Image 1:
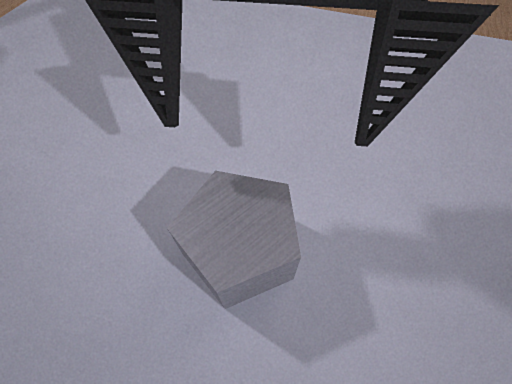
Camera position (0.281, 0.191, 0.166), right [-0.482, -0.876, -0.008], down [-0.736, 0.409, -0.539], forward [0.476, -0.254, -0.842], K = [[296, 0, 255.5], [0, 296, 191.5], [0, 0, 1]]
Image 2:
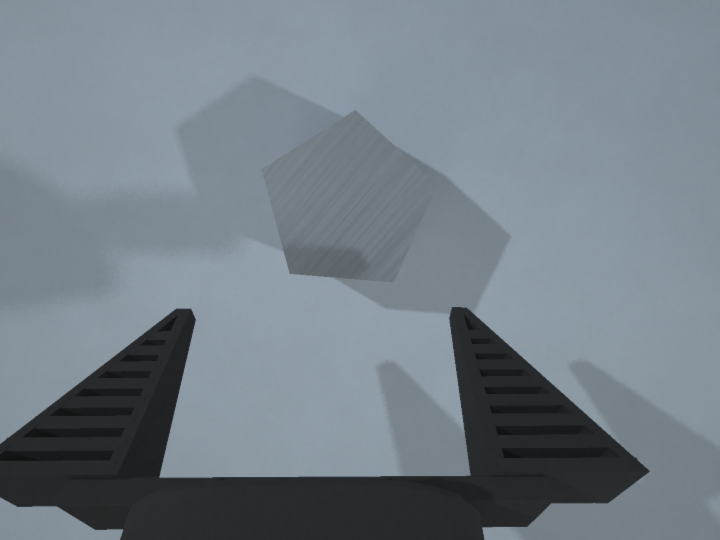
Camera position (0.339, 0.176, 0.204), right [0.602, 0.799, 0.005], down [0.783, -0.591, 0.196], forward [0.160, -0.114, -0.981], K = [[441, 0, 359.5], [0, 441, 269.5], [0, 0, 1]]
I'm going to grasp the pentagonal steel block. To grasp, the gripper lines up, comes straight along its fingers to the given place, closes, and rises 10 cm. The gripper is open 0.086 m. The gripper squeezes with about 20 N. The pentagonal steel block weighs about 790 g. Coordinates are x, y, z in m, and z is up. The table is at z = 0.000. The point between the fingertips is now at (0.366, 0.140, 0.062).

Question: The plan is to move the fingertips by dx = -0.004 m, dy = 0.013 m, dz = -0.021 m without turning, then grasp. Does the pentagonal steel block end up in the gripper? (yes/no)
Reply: no

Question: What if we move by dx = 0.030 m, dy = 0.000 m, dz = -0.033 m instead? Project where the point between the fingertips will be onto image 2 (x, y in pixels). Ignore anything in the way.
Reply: (372, 345)

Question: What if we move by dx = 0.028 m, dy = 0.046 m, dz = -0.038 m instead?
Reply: (458, 274)
